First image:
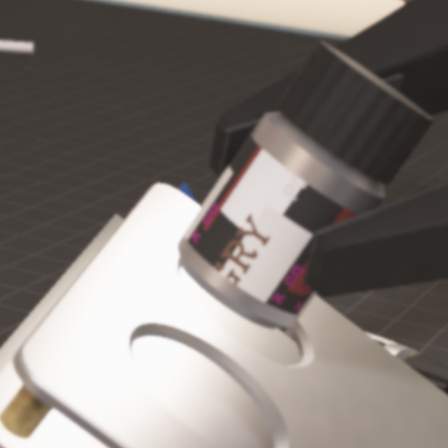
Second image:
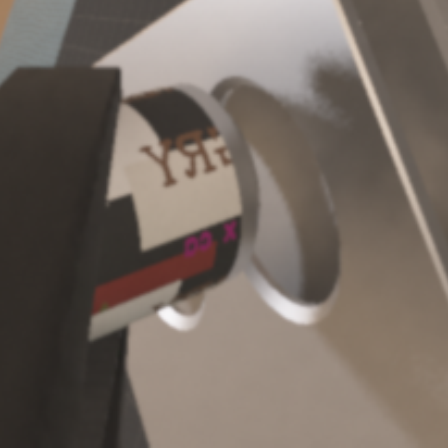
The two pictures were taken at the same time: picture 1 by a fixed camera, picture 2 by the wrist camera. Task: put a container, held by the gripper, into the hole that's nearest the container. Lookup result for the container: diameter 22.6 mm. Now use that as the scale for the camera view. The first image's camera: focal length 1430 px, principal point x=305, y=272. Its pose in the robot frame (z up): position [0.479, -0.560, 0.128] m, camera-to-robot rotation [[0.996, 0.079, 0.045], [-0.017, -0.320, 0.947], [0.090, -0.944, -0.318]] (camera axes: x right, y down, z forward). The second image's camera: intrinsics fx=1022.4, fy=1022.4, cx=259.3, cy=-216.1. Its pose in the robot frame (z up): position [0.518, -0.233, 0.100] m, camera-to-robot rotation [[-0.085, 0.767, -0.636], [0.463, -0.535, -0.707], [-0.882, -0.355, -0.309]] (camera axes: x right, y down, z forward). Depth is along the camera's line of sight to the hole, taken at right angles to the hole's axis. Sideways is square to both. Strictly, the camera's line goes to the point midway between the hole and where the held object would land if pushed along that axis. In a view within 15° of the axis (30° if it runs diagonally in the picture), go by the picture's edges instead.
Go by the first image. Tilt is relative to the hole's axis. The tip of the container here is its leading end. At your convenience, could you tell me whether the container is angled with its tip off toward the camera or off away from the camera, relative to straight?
Toward
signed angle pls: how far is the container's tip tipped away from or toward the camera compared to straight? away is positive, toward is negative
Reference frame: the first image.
-8°
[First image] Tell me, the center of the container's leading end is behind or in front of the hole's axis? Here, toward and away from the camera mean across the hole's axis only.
in front
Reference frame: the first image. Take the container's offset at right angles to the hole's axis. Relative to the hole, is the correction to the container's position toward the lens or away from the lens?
Away from the lens
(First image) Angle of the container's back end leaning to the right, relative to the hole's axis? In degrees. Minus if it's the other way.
-4
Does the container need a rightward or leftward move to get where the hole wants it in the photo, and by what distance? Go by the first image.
Rightward, 3.6 mm
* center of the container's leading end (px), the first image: x=229, y=293
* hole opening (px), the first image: x=246, y=307
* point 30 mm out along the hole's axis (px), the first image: x=358, y=168
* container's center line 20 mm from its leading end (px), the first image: x=300, y=190
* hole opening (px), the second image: x=264, y=196
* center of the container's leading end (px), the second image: x=210, y=176
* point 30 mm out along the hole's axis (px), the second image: x=13, y=307
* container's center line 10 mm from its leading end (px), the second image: x=139, y=200
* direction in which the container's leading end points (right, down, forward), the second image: [0.77, -0.03, 0.64]
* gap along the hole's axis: 2.6 mm
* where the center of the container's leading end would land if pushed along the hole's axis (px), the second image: x=228, y=168
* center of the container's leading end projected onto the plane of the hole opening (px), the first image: x=219, y=305
